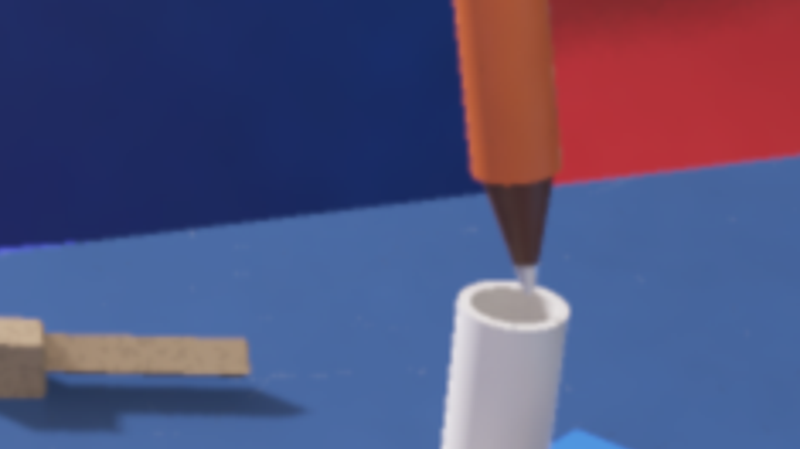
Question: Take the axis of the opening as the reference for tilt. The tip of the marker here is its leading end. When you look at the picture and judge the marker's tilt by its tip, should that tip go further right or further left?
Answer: The tip should go further left.
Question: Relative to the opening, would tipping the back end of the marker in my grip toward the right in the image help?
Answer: Yes
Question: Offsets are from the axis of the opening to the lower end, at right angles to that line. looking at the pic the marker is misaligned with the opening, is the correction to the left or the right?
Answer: to the left
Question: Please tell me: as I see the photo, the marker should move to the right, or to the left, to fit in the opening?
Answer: To the left
